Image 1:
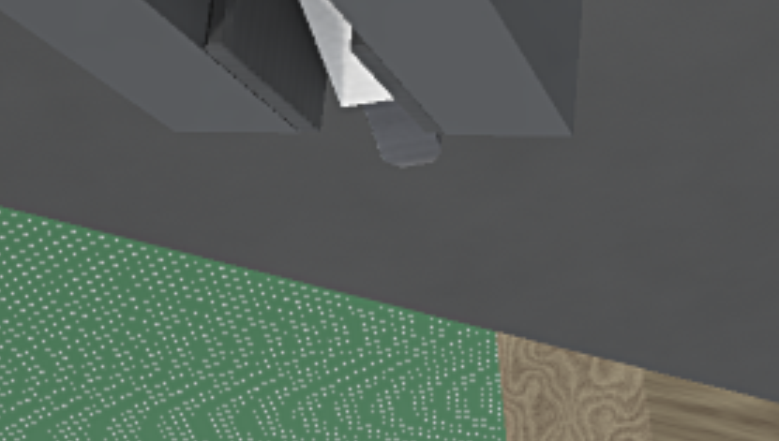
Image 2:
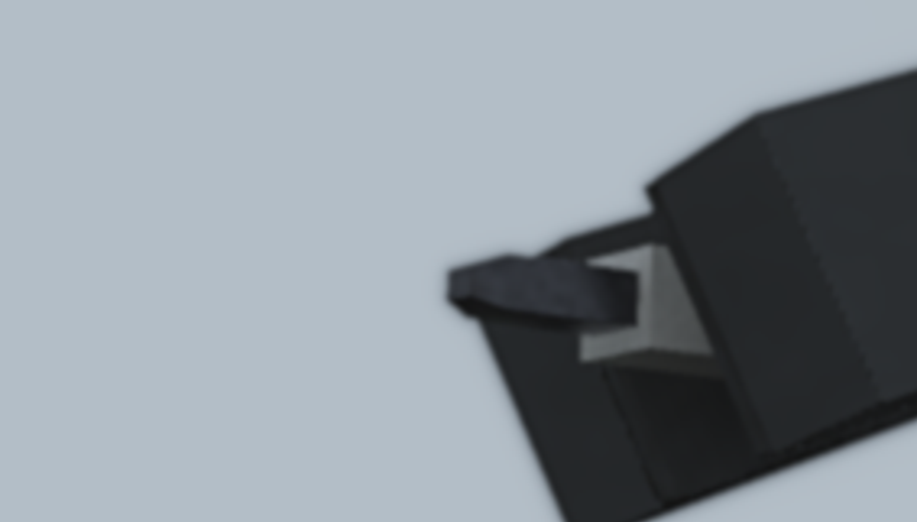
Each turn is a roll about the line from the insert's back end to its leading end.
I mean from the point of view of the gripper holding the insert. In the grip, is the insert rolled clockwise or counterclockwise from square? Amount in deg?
Counterclockwise, 12.4°

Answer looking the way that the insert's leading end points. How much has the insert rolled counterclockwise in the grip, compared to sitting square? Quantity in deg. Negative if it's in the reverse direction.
+12.4

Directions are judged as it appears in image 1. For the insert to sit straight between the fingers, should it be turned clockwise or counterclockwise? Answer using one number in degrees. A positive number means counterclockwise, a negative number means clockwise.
-12.4

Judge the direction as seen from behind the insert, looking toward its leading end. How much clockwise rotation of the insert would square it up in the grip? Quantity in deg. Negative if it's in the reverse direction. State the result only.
+12.4

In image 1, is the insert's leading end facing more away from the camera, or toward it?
Away

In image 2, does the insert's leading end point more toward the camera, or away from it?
Toward
